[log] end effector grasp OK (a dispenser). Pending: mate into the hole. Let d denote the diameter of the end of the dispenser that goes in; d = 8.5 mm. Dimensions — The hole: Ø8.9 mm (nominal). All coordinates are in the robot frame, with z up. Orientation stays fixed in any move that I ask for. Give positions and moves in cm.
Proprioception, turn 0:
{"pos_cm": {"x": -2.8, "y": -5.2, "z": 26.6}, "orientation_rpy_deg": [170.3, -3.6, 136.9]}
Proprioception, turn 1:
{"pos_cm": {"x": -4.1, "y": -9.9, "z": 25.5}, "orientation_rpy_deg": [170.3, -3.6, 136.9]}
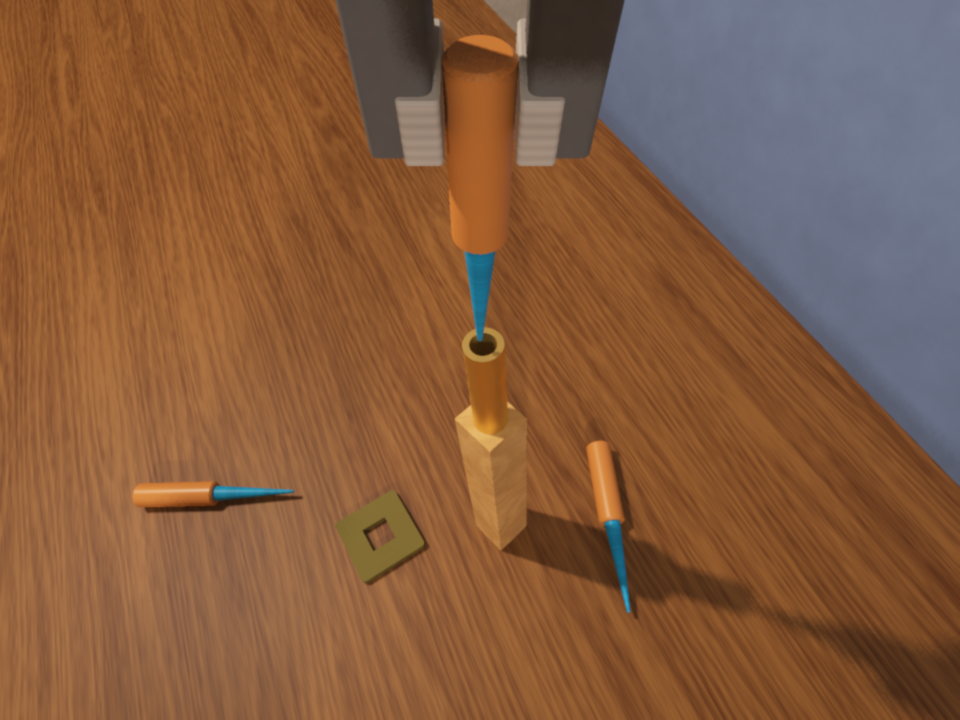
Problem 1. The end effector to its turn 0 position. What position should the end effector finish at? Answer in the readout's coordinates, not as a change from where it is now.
{"x": -2.8, "y": -5.2, "z": 26.6}
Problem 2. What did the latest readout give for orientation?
[170.3, -3.6, 136.9]
